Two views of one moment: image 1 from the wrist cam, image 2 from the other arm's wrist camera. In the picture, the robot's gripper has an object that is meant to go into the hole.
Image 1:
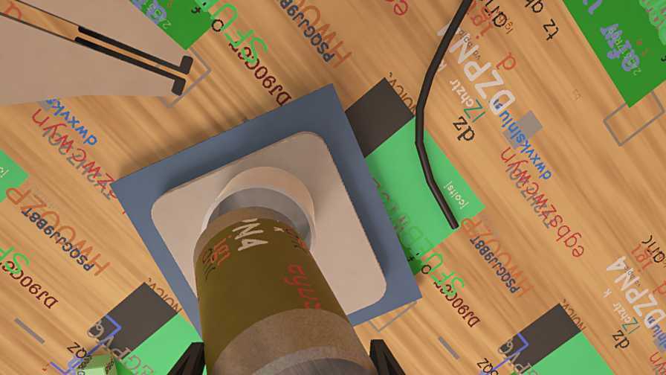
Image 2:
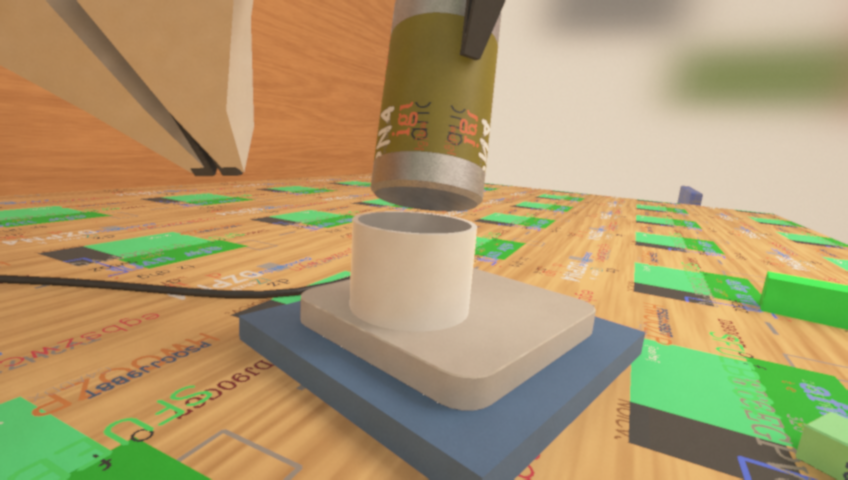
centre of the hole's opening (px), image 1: (258, 238)
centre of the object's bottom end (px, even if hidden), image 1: (248, 252)
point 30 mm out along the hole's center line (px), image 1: (250, 266)
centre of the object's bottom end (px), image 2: (425, 200)
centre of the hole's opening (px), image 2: (415, 221)
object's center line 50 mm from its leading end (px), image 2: (439, 86)
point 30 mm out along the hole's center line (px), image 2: (420, 149)
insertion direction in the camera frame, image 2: [-0.07, 0.97, 0.22]
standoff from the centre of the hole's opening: 10 mm
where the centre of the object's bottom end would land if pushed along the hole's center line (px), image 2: (424, 223)
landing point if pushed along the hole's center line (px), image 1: (251, 244)
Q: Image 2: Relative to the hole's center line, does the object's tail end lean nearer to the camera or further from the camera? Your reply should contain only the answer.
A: further
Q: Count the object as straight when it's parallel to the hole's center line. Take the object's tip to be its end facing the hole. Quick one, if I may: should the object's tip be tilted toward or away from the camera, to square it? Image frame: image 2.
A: Away
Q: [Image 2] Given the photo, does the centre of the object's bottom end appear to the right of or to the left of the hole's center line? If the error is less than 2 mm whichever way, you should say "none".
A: right
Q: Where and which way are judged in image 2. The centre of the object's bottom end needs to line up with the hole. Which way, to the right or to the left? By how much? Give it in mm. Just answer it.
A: left, 4 mm
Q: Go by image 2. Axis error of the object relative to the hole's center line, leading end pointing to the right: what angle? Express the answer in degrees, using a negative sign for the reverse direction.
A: -3
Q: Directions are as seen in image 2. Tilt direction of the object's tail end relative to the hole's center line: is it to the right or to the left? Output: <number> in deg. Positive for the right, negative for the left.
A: 3
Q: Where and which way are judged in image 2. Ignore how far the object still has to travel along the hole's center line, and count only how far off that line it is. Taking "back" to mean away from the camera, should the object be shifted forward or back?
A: back
